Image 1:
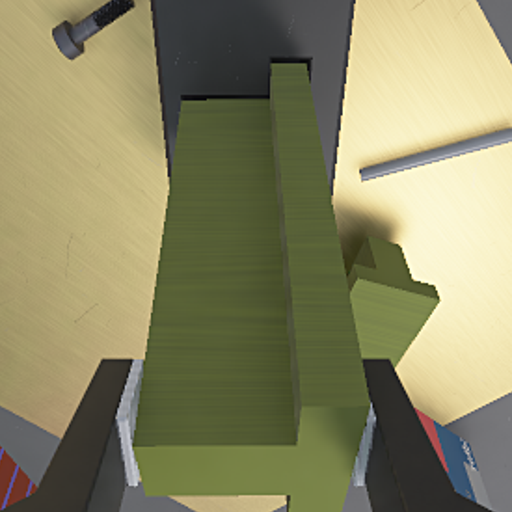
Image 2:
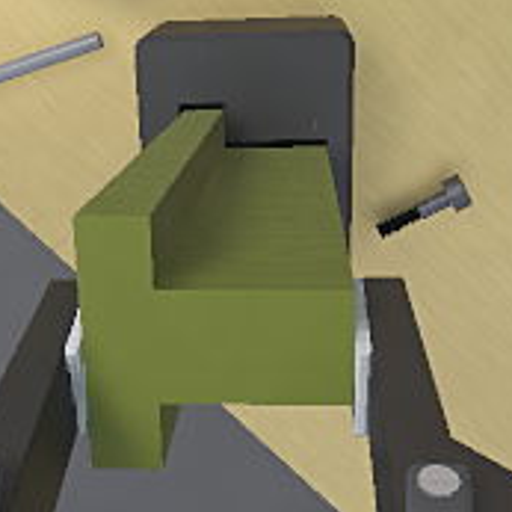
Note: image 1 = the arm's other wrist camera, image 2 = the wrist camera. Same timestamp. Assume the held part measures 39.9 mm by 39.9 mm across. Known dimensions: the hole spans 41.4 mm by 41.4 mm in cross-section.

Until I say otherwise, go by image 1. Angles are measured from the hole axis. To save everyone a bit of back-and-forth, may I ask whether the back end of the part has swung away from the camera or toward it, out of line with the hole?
Away
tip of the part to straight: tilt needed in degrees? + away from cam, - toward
+5°
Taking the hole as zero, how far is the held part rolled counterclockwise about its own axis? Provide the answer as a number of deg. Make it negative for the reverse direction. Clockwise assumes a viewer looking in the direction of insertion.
0
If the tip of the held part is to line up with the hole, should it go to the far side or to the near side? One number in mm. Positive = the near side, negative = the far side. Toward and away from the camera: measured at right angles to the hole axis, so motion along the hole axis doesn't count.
-1
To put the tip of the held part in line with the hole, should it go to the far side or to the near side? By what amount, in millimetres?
1 mm to the far side
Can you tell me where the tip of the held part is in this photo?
x=242, y=126
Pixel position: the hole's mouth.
x=245, y=126
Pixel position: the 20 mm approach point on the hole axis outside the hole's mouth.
x=245, y=150
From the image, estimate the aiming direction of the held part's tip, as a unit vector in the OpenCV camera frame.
[-0.01, -0.77, 0.64]
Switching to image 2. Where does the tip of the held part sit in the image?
x=256, y=178
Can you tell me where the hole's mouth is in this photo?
x=253, y=174
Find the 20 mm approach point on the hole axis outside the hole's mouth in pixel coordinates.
x=251, y=194
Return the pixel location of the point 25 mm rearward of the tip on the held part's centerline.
x=252, y=195
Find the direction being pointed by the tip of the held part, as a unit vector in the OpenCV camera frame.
[0.10, -0.29, 0.95]
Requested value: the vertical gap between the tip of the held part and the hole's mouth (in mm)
2
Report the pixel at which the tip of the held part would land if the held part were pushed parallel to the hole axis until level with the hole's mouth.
x=256, y=176
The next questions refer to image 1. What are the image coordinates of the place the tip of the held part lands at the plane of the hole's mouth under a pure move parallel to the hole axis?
x=242, y=124
